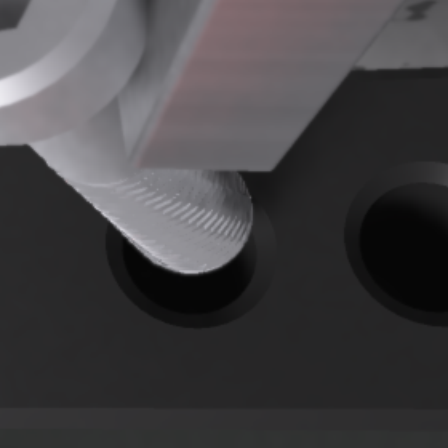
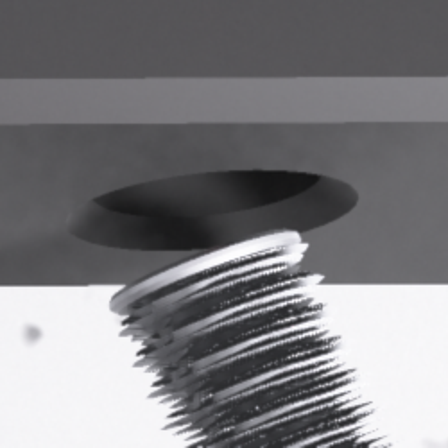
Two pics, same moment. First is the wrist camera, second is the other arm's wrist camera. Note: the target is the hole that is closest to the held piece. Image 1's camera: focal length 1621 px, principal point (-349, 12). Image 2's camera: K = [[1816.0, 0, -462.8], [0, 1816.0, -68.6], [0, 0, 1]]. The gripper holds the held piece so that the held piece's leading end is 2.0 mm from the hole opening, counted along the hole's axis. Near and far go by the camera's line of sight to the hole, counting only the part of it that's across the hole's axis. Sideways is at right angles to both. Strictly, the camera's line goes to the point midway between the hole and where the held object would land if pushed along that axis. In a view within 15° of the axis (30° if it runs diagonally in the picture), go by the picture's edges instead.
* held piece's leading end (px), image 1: (192, 215)
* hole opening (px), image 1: (190, 246)
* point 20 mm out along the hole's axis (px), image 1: (218, 182)
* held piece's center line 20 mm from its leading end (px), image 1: (132, 148)
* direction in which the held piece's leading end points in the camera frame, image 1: [0.48, 0.34, 0.81]
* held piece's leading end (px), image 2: (199, 265)
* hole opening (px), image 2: (209, 213)
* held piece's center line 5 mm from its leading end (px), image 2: (246, 364)
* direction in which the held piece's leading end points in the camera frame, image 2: [-0.30, -0.86, 0.40]
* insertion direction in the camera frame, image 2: [0.00, -0.90, 0.43]
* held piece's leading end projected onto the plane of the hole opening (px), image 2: (193, 225)
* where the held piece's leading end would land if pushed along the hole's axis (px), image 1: (189, 221)

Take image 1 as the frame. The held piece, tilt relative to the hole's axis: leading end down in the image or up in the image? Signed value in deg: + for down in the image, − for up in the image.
1

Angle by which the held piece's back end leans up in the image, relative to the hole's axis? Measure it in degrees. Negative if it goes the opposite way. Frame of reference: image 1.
1

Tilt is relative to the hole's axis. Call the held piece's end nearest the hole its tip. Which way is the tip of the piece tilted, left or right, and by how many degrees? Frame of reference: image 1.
Right, 17 degrees

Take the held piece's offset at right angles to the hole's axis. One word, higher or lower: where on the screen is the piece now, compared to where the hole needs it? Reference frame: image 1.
higher

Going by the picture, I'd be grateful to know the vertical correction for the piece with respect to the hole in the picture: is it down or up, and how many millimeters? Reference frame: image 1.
Down, 2.1 mm
